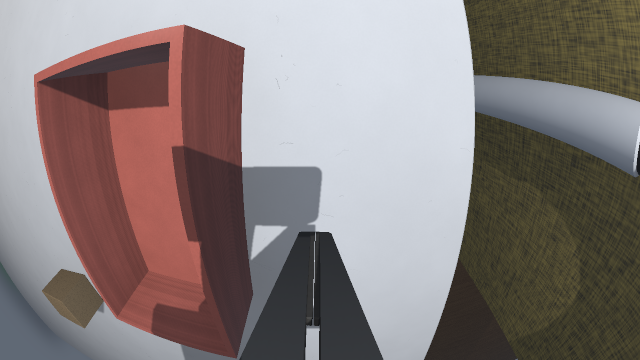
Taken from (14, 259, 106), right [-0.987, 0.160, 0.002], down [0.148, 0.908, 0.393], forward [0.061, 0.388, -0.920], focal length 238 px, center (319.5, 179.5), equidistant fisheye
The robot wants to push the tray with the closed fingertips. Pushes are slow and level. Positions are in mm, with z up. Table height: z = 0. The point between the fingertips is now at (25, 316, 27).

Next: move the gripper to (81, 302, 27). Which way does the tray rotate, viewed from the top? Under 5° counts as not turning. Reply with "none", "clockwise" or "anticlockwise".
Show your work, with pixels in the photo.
The push goes from (315, 235) to (184, 220).
In the photo, it goes mostly left.
The center of mass is at (153, 208). Projected to the push's height, it's at (145, 216).
The push's line passes through the center of mass.
Pushing left, through the center of mass, slides it with almost no turn.
Answer: none

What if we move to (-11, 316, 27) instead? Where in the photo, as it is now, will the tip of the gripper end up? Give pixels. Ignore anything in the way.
(401, 221)

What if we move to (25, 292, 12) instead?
(305, 166)

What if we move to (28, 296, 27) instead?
(296, 193)

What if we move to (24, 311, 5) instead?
(315, 199)

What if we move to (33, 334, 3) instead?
(306, 237)

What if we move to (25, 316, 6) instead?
(315, 209)
